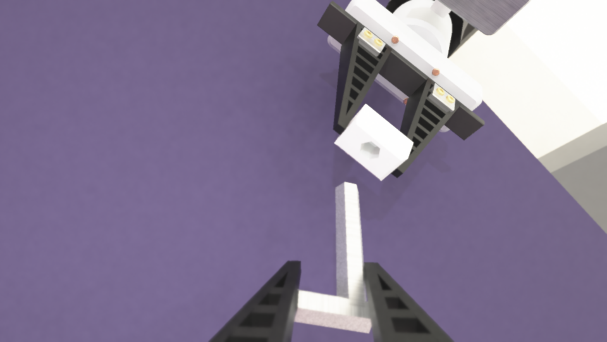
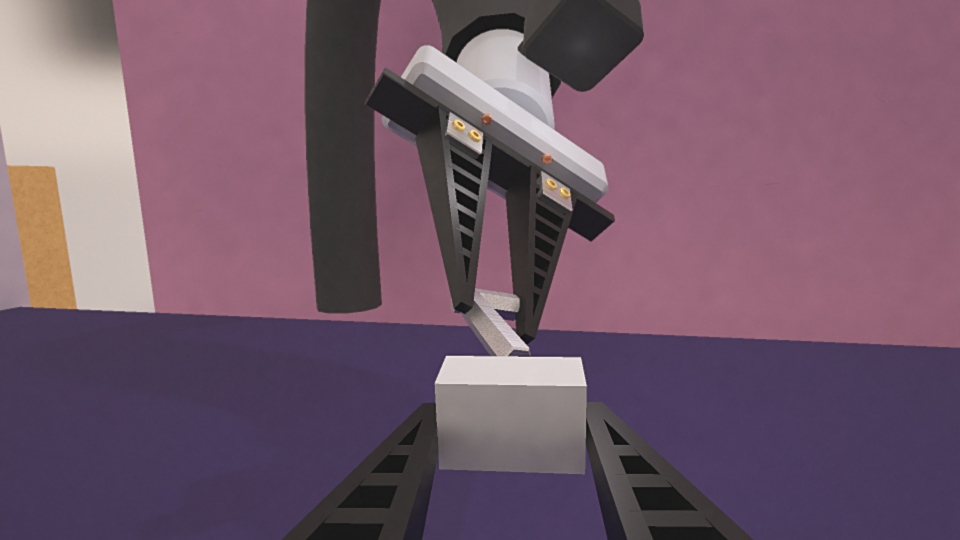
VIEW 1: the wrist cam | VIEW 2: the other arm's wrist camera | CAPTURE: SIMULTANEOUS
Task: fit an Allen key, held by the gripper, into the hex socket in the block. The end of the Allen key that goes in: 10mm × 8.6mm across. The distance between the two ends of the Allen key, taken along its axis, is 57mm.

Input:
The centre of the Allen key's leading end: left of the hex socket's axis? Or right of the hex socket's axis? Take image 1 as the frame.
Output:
Left

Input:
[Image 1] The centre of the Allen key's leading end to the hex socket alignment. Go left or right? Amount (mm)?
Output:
Right, 1.0 mm

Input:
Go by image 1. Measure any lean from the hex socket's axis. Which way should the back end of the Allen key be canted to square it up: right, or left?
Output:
It should be canted left.

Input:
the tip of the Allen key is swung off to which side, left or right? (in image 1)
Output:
left

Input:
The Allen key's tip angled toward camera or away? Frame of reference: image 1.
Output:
toward

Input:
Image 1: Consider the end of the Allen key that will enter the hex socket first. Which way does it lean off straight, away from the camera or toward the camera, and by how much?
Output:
Toward the camera, 2°

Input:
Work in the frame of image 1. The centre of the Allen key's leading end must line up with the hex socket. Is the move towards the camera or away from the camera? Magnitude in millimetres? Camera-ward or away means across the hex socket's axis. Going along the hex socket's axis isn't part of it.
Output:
Towards, 4.5 mm

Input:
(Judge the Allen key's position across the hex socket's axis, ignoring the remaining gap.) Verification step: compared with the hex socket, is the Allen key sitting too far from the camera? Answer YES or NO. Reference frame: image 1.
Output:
YES

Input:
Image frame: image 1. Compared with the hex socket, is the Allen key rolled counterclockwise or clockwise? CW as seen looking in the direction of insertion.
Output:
Counterclockwise

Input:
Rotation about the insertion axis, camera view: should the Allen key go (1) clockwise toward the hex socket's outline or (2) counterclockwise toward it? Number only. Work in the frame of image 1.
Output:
1

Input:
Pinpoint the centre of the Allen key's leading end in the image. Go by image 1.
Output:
(346, 189)

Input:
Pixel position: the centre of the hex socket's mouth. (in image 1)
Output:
(369, 150)

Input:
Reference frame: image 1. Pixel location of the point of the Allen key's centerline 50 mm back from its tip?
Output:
(352, 308)

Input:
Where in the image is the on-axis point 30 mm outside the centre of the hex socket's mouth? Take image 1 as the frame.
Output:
(349, 189)

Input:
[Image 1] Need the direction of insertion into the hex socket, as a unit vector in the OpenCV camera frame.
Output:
[0.41, -0.56, 0.72]

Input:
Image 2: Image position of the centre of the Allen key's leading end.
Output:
(517, 362)

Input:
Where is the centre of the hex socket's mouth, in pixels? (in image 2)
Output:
(514, 388)

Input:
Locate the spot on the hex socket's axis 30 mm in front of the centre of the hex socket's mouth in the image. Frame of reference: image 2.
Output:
(518, 340)

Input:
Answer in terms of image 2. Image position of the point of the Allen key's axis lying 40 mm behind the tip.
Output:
(477, 312)

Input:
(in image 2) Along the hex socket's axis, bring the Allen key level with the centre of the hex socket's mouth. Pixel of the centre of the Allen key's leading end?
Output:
(513, 406)

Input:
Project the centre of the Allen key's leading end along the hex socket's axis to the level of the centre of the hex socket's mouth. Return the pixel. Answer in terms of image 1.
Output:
(364, 156)
